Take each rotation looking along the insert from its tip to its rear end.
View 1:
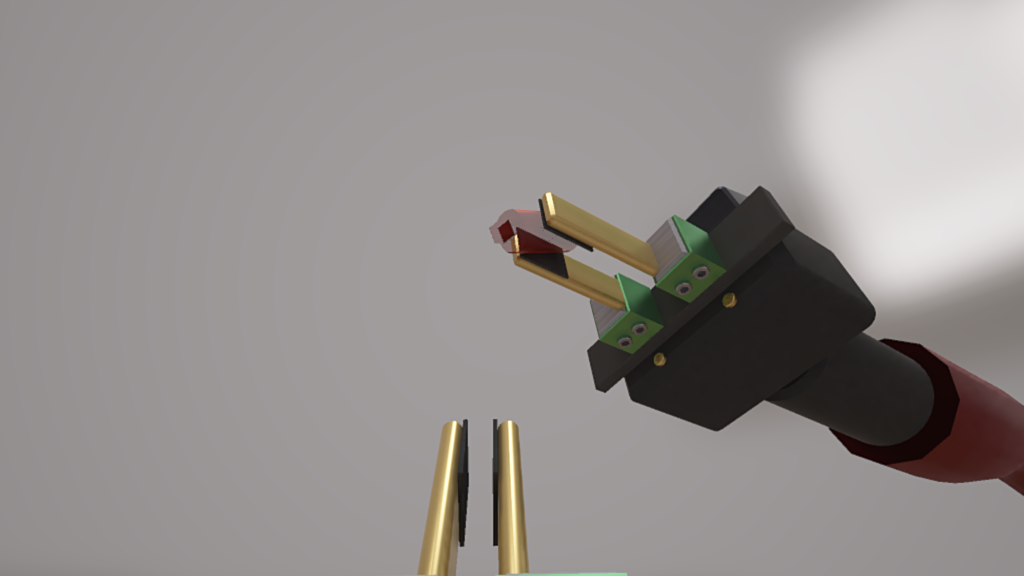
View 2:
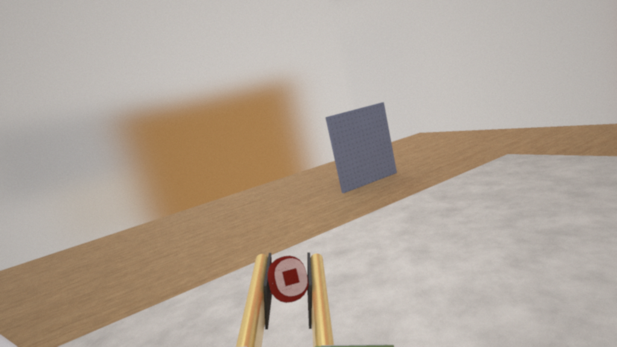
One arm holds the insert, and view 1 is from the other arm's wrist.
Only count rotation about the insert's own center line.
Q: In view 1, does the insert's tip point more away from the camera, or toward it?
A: Toward
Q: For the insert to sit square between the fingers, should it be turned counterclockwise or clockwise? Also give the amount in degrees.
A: 14° counterclockwise
